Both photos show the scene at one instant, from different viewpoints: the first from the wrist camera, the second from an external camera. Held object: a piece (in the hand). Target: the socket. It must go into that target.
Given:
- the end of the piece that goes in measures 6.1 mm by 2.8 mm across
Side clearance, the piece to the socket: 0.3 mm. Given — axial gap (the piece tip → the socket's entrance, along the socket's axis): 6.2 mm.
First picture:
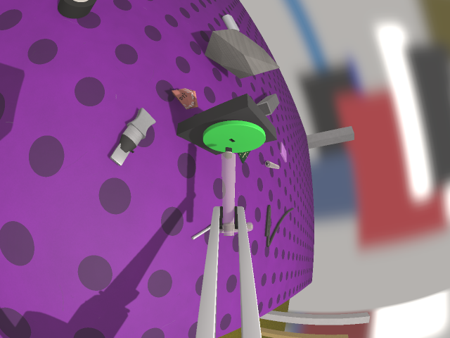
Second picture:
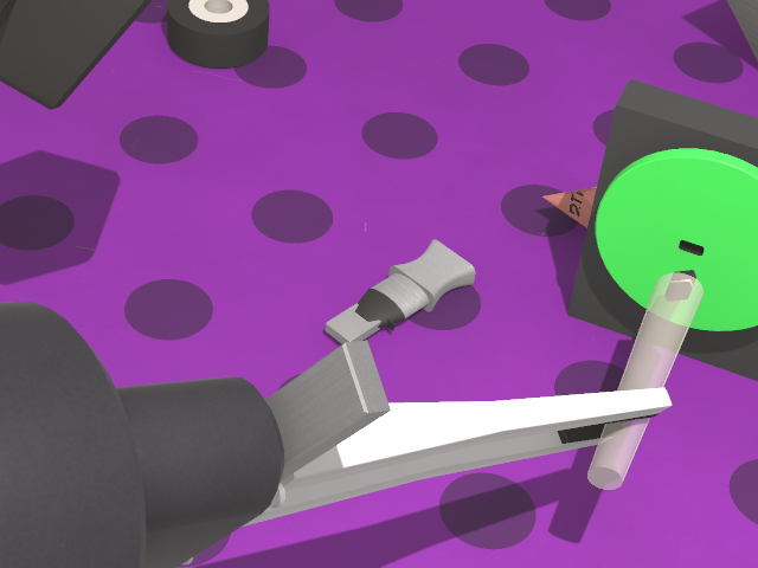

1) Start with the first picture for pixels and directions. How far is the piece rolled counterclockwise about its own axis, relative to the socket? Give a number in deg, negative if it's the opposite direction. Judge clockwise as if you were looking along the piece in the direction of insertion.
31.3
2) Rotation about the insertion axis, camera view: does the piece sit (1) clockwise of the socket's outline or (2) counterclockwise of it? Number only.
2
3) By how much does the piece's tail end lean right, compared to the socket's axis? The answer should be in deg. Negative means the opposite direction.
0.0
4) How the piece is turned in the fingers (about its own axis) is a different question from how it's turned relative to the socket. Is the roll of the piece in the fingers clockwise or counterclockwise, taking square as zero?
Clockwise
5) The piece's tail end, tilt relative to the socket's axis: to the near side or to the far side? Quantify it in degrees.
Far side, 1.2°
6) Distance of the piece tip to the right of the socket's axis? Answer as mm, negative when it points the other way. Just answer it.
-3.2
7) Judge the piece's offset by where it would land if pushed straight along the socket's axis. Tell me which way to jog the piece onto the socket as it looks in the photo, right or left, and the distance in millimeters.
Right, 3.2 millimeters
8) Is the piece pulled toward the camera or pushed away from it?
pushed
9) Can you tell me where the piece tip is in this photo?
(228,147)
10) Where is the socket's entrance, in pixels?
(232,140)
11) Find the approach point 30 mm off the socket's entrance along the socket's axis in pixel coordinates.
(232,171)
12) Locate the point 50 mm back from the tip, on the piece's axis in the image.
(228,202)
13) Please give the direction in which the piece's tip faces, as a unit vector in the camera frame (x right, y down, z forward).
[0.00, -0.96, 0.27]
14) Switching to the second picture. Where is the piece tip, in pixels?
(685,274)
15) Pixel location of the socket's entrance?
(691,248)
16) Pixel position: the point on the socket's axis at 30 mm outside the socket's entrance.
(661,316)
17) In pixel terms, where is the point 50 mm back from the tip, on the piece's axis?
(636,398)
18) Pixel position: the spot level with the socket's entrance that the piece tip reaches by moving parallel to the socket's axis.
(690,260)
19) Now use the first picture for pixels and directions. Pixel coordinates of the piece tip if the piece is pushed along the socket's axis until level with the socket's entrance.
(228,141)
